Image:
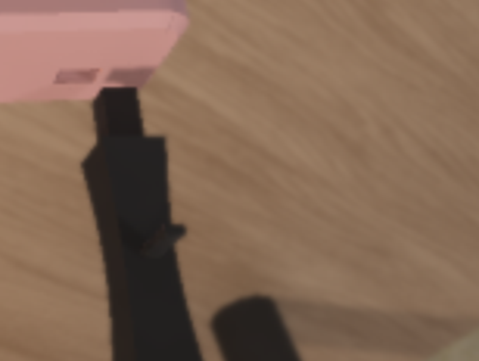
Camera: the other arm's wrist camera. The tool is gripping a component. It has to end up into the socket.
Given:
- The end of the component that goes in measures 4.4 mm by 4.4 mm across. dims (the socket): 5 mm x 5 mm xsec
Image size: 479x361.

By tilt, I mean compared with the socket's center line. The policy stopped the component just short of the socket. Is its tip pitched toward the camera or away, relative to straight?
Its tip is pitched away from the camera.
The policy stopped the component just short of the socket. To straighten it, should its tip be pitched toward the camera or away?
Its tip should be pitched toward the camera.
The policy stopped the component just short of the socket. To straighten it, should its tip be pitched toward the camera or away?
Its tip should be pitched toward the camera.
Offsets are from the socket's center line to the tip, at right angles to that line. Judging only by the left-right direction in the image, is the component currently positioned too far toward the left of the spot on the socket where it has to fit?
No
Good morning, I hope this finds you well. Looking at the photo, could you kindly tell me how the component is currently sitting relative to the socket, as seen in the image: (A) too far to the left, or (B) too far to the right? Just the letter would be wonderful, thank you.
B
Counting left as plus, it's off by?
-4.3 mm
